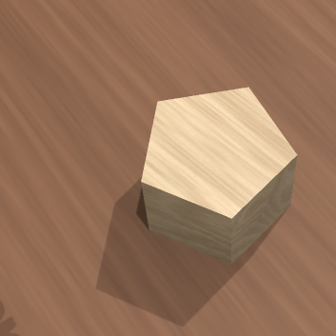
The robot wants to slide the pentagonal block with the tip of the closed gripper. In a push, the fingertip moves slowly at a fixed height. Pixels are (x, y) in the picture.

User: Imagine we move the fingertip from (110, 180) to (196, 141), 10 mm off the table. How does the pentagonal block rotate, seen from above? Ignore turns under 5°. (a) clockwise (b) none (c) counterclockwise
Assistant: a

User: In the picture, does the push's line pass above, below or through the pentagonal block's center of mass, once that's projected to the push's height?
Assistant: Above it

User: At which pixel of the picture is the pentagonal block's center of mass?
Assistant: (216, 173)

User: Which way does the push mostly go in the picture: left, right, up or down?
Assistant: right
